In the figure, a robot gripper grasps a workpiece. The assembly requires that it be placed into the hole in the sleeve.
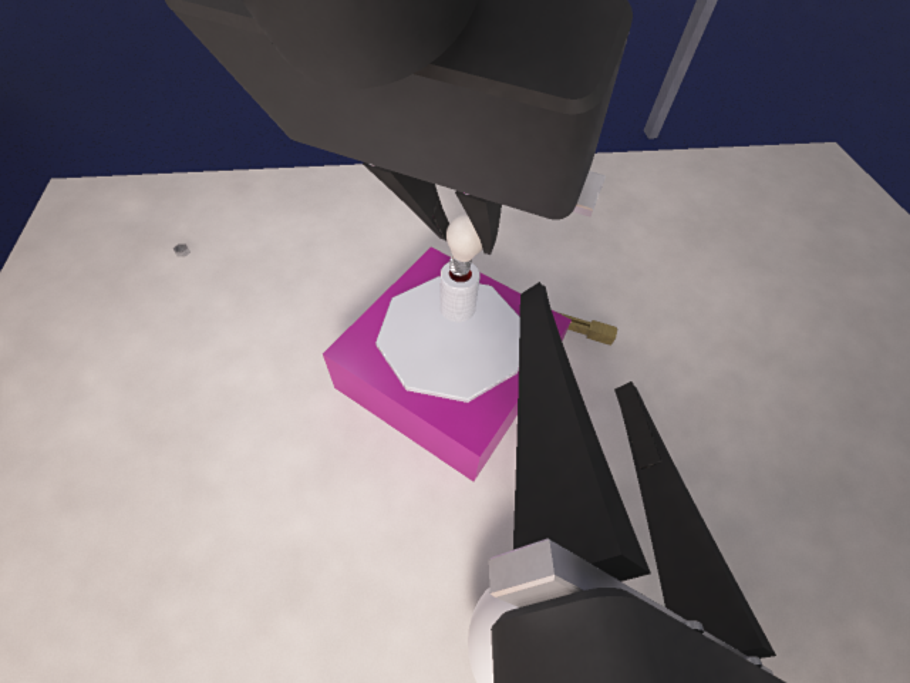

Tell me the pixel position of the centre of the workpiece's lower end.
(459,267)
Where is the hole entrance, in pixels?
(460,273)
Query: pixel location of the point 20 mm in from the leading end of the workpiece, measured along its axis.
(465,242)
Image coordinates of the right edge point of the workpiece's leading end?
(469,269)
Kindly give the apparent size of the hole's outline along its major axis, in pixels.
23
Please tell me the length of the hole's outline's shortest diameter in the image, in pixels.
17
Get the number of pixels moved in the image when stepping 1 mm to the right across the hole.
1.8
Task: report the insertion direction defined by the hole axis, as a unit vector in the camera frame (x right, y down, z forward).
[-0.05, 0.56, 0.83]
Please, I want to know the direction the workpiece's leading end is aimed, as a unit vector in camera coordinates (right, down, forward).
[-0.15, 0.52, 0.84]
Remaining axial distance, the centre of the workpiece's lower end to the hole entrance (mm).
2.5 mm
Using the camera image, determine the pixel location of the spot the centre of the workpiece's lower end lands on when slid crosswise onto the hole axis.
(460,270)
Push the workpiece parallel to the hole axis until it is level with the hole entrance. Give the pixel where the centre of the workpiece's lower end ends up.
(459,270)
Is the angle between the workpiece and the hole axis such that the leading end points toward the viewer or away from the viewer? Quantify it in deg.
2 deg away
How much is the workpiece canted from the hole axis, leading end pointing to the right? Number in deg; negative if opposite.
-6
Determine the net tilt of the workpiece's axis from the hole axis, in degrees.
7
